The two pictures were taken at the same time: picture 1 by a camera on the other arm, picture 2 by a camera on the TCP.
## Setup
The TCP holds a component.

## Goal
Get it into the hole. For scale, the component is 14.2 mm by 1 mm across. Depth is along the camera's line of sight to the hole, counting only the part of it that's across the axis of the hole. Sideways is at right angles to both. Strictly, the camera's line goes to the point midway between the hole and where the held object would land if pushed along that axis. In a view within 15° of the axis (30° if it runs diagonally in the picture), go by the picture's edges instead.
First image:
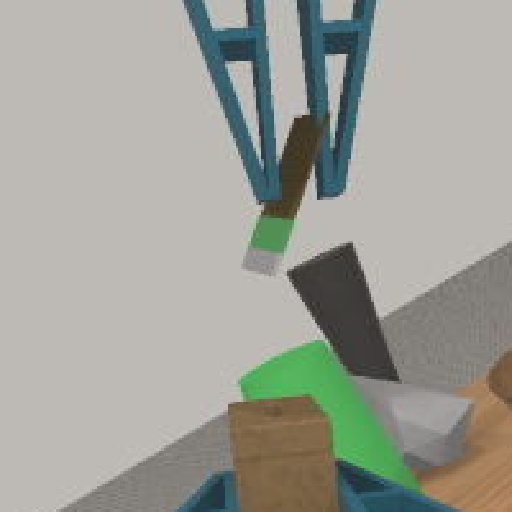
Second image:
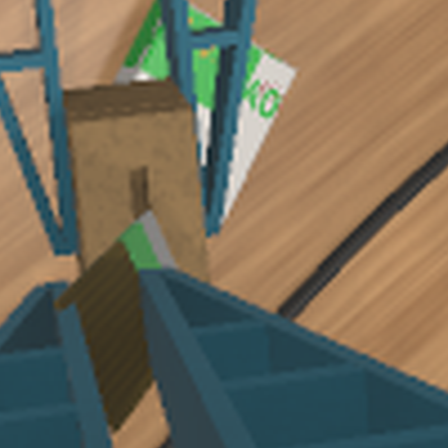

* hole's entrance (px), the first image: (274, 409)
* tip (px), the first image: (257, 272)
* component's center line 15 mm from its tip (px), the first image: (285, 191)
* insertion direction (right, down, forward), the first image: [0.10, 0.99, 0.03]
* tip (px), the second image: (172, 267)
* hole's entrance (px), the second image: (143, 226)
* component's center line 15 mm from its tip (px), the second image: (131, 314)
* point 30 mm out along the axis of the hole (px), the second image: (174, 299)
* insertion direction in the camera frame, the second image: [-0.12, -0.15, 0.98]
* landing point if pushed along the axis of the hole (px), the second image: (147, 210)
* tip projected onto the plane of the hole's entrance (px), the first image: (271, 411)

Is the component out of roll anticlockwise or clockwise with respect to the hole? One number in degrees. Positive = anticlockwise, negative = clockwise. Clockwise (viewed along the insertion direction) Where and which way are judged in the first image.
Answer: 19.3

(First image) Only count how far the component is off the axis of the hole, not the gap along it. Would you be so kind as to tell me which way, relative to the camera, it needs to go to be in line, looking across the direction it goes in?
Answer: Away from the camera

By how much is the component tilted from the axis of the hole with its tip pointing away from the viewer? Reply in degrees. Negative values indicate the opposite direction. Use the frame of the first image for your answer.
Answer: -1.8

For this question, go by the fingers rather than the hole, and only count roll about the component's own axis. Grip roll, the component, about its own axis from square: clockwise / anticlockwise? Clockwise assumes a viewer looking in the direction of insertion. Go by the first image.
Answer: anticlockwise

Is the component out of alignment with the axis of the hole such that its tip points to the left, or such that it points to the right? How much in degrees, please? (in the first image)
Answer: 24.7° left

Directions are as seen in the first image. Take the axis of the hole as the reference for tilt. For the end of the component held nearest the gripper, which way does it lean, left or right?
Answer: right
